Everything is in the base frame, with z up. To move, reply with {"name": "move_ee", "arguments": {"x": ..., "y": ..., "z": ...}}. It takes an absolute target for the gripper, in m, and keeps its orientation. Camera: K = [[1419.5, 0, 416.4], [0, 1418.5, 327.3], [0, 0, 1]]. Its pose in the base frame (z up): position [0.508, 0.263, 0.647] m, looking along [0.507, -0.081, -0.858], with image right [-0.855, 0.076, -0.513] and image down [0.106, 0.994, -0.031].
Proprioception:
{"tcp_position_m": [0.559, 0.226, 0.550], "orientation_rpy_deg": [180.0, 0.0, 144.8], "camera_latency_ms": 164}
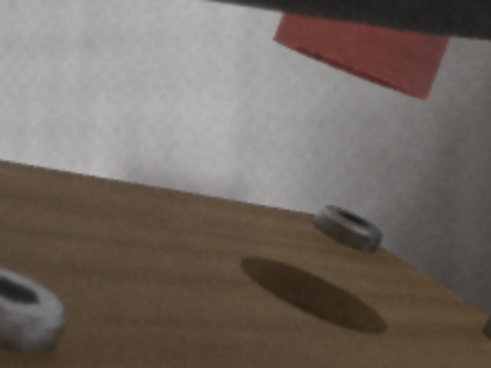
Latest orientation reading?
[180.0, 0.0, 144.8]
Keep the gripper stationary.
{"name": "move_ee", "arguments": {"x": 0.559, "y": 0.226, "z": 0.550}}
